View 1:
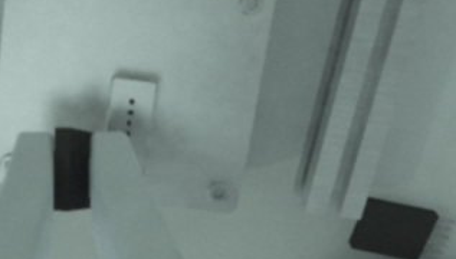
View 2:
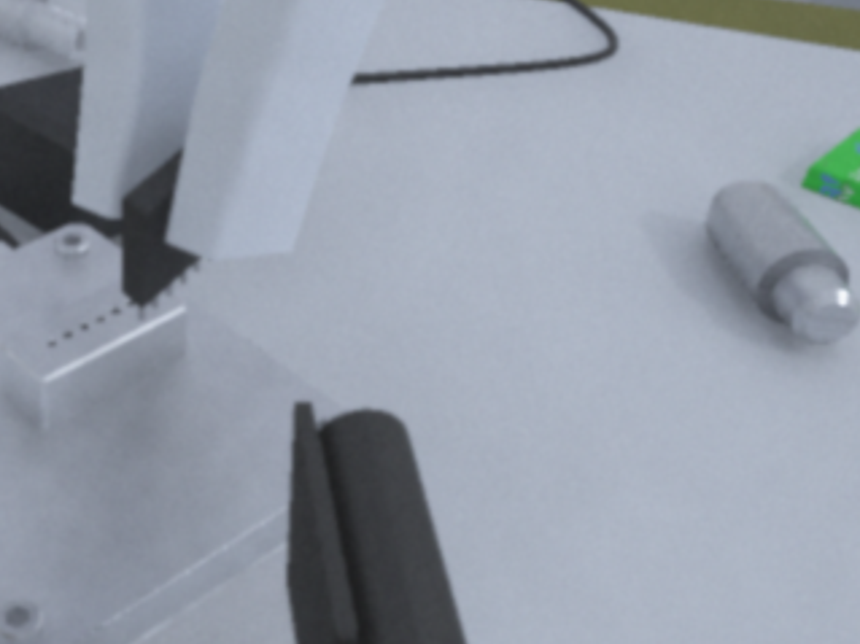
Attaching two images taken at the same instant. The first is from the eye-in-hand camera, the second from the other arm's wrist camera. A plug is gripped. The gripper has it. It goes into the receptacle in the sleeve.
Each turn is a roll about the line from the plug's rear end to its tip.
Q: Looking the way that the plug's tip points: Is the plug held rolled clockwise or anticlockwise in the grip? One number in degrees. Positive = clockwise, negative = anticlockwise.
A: 3
